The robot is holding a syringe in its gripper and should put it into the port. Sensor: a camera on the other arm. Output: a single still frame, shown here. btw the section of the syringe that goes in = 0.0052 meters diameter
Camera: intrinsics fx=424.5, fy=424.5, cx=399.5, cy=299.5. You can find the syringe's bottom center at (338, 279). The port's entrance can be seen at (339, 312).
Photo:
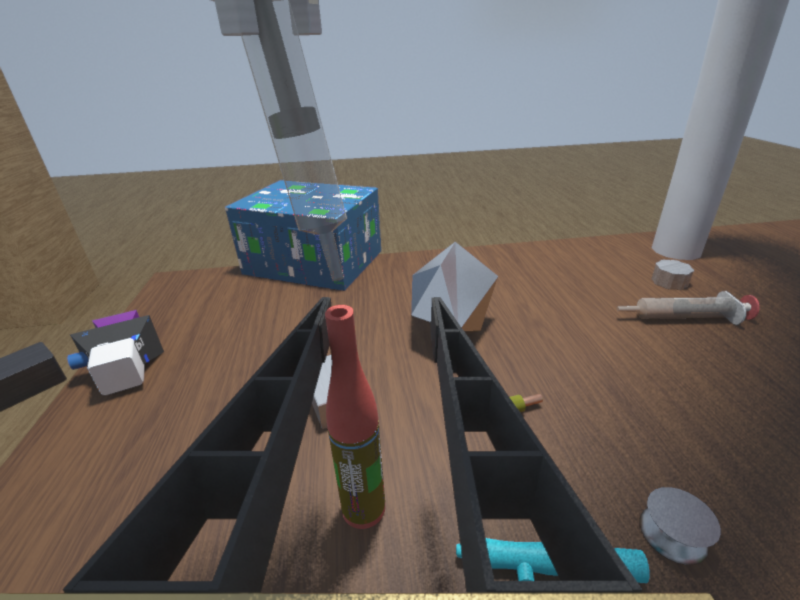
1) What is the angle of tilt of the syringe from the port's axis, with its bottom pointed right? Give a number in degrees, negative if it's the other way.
8

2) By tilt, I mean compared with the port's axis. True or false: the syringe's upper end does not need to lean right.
false

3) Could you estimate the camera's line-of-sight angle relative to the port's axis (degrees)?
58°

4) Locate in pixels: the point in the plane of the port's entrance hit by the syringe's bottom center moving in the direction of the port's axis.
(342, 313)

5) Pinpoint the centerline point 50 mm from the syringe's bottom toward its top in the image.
(297, 132)

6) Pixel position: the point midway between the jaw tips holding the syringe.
(277, 35)

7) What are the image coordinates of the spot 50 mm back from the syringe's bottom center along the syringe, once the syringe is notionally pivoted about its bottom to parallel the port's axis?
(320, 129)

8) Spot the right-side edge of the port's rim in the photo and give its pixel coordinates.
(347, 311)

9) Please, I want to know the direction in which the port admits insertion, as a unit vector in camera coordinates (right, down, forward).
[0.03, 0.85, 0.52]

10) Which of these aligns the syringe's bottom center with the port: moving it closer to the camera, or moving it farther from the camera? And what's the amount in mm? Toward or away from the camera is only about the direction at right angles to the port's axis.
Farther, 1 mm

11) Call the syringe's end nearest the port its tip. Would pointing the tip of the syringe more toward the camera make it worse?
Yes

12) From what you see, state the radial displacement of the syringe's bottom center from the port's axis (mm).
1 mm
